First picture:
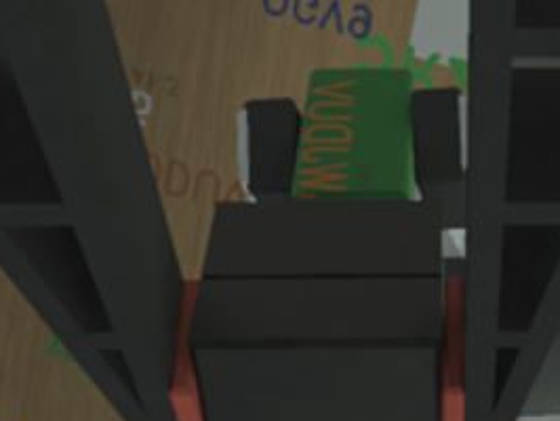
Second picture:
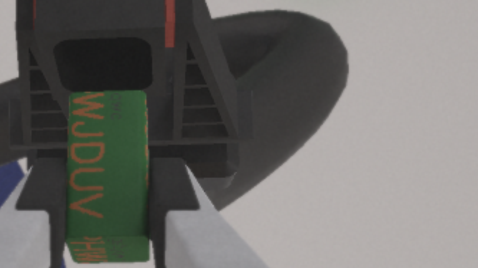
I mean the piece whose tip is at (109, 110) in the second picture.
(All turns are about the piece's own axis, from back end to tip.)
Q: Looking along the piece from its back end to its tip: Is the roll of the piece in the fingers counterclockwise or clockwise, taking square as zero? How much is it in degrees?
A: 4° counterclockwise
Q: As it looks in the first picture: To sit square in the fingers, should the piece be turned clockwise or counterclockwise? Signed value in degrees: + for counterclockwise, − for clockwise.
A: 4
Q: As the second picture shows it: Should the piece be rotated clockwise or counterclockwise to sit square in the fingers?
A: clockwise
